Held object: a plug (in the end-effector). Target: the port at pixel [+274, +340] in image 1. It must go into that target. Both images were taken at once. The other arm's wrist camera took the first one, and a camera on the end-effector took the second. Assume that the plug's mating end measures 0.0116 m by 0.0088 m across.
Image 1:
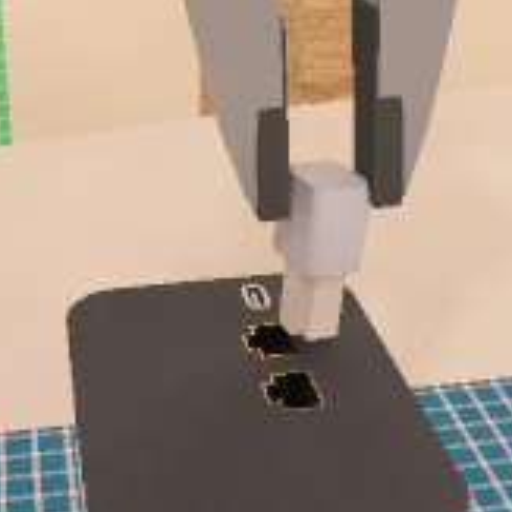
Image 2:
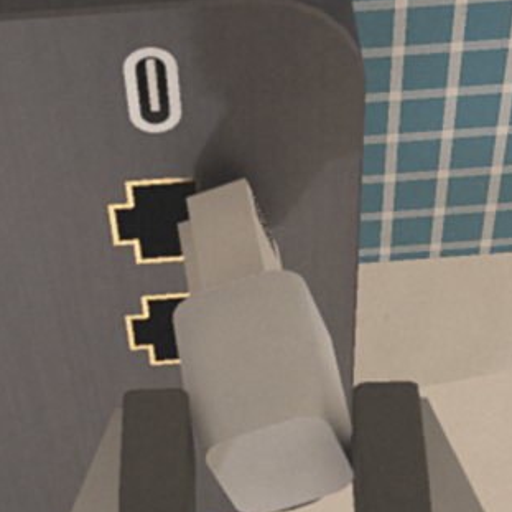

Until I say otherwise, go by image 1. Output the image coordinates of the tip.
(308,325)

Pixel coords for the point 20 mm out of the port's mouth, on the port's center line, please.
(276,249)

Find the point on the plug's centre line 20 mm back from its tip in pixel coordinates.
(319,235)

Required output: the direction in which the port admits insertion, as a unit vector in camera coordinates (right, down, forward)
[-0.01, 0.83, 0.55]

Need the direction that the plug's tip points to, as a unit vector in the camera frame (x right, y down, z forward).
[-0.09, 0.84, 0.54]

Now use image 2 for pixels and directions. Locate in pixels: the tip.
(232,221)

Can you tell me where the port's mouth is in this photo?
(167,221)

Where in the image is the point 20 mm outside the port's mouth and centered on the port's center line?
(174,364)

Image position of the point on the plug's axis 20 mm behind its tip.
(260,364)

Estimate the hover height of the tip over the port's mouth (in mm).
1.9

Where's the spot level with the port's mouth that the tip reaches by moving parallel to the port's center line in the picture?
(231,208)

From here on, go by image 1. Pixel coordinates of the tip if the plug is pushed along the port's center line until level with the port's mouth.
(307,333)

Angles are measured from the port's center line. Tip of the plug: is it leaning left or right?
Left.

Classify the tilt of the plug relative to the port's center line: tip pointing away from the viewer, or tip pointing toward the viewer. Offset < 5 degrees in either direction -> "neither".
neither

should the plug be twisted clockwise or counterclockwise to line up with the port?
clockwise

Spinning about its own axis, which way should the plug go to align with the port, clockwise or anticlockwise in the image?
It should go clockwise.

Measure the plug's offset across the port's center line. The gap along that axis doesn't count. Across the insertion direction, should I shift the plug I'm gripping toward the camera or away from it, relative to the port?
I should shift it toward the camera.

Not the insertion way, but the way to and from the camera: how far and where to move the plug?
3.0 mm closer to the camera

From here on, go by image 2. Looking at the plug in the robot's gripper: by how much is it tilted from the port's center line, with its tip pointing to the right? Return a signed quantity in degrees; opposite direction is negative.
-4

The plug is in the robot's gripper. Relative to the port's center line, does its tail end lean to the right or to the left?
Right
